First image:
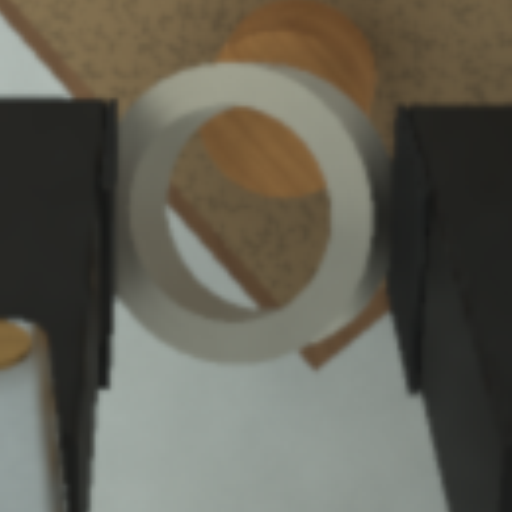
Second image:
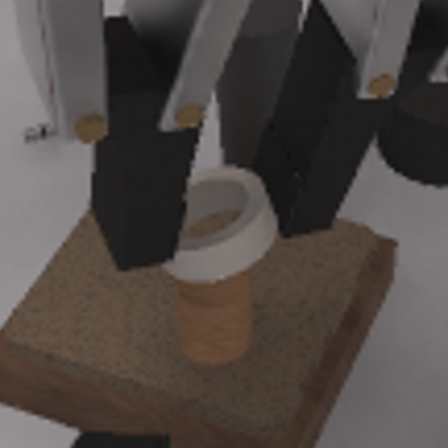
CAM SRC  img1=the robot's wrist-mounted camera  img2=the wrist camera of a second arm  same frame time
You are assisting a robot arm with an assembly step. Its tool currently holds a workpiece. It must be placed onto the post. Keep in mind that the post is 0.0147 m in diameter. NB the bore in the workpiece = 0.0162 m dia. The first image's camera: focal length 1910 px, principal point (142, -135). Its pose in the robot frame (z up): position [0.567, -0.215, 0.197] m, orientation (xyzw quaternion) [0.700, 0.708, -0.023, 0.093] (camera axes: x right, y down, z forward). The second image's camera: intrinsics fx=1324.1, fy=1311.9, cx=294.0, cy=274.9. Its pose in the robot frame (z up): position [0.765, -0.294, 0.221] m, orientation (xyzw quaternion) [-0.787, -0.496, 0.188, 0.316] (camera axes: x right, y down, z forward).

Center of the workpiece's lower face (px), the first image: (262, 205)
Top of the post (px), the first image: (281, 114)
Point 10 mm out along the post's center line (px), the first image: (269, 142)
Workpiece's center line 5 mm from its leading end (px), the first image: (241, 210)
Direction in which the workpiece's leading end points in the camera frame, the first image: [0.38, 0.10, 0.92]
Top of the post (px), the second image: (212, 280)
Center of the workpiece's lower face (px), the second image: (218, 239)
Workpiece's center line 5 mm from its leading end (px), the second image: (210, 219)
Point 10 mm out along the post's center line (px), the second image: (211, 243)
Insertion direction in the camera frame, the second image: [-0.02, 0.68, 0.73]
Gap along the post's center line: 14.7 mm
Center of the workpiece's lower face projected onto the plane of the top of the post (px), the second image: (220, 293)
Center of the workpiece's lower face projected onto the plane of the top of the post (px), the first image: (279, 159)

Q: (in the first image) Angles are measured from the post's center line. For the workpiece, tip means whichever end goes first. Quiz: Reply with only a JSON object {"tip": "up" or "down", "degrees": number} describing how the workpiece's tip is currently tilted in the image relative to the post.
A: {"tip": "down", "degrees": 11}

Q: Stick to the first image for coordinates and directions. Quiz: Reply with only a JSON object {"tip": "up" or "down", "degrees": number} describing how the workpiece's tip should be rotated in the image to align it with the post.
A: {"tip": "up", "degrees": 11}

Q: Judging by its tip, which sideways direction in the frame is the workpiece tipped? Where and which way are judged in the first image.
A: Right

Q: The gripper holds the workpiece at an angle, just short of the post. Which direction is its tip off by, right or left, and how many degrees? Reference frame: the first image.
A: Right, 13 degrees

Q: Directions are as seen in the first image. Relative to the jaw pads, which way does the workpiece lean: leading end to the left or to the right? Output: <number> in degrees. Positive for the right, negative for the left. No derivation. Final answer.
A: 22

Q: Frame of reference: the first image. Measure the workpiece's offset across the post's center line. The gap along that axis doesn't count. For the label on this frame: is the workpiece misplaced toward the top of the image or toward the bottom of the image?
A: Bottom

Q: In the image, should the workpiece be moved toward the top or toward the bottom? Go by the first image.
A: Top

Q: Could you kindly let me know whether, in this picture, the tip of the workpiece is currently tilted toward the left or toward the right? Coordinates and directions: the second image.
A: The tip is tilted toward the right.

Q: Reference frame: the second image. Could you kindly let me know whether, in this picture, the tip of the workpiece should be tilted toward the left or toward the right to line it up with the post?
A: The tip should be tilted toward the left.
